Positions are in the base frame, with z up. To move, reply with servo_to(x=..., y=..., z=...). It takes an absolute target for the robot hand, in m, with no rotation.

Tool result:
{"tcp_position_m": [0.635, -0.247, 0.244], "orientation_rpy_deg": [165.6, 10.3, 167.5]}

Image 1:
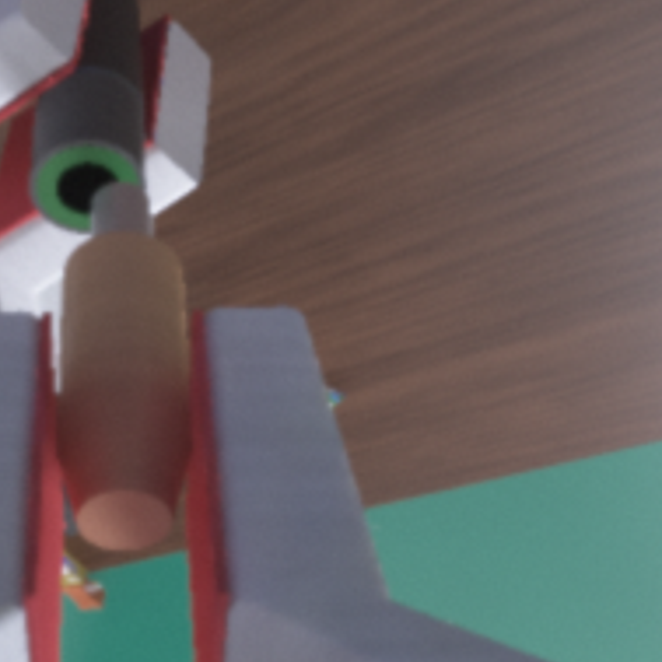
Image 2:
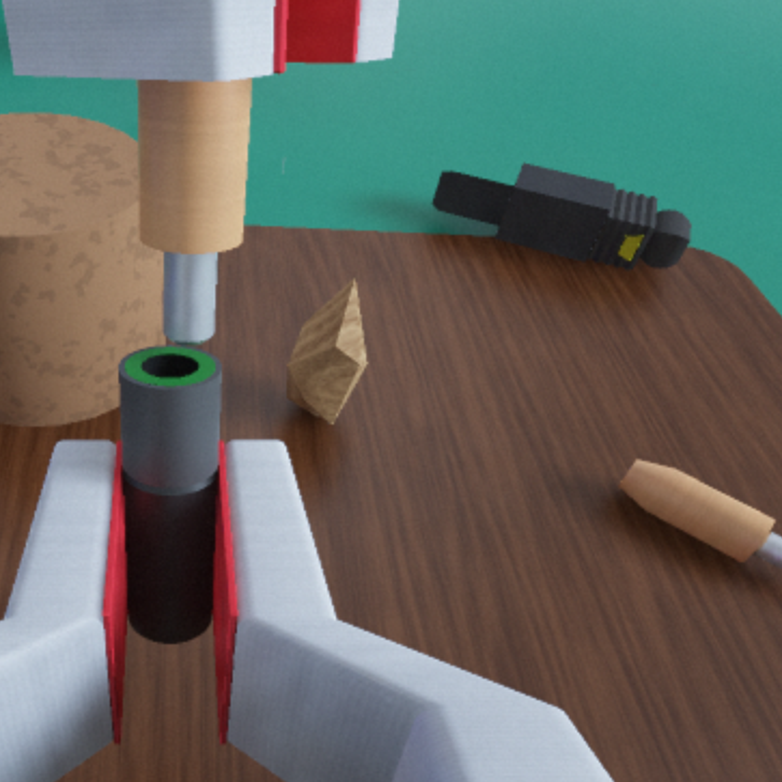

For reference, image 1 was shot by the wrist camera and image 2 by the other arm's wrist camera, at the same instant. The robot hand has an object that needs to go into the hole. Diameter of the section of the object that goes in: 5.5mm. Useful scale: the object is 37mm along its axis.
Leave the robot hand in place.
servo_to(x=0.635, y=-0.247, z=0.244)
